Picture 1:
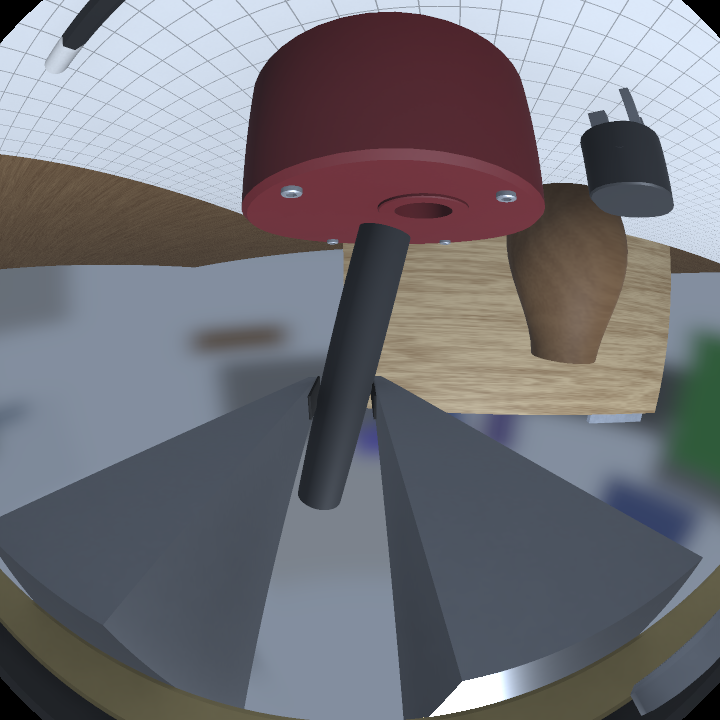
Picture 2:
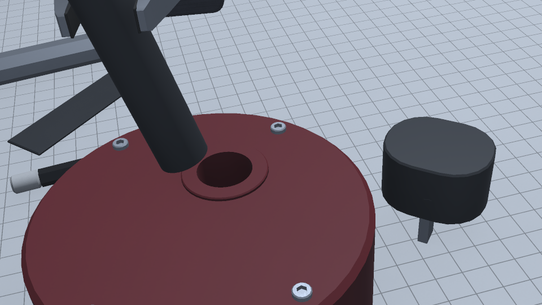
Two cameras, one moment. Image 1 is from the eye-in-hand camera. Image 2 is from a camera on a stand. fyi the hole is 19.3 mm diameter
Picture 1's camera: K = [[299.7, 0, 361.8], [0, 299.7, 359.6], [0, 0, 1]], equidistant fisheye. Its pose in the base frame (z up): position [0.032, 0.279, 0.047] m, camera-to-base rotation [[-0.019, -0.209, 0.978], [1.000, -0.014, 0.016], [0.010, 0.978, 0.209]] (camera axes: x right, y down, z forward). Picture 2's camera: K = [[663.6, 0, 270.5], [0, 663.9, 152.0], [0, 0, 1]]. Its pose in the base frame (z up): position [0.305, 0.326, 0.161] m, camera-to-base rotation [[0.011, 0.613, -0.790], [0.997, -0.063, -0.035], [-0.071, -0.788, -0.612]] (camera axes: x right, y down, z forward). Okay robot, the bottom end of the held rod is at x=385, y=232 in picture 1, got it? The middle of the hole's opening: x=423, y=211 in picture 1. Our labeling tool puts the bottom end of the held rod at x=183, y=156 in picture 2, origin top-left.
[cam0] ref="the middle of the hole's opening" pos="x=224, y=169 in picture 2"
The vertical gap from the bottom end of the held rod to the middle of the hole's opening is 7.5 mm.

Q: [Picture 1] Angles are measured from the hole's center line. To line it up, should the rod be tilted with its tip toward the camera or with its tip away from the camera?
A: Tilt it 4° with its tip toward the camera.

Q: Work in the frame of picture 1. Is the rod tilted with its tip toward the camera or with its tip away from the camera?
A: It's tilted 4° with its tip away from the camera.

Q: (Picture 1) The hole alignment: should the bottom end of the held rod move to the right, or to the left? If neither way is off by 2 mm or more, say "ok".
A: right

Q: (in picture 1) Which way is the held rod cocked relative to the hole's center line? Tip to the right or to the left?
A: right

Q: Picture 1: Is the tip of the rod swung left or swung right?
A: It's swung right.
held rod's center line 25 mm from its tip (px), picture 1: x=366, y=305
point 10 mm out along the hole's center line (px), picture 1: x=424, y=240
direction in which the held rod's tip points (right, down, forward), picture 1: [0.24, -0.95, -0.17]
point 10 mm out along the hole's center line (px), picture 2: x=221, y=145
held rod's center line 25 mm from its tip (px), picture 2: x=152, y=95
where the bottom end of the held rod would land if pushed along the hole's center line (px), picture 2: x=187, y=173
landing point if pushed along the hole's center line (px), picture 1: x=384, y=210

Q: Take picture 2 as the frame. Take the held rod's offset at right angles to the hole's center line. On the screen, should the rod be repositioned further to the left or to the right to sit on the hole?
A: It should be repositioned further to the right.

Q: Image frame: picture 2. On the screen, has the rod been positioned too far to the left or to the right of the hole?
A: It has been positioned too far to the left.
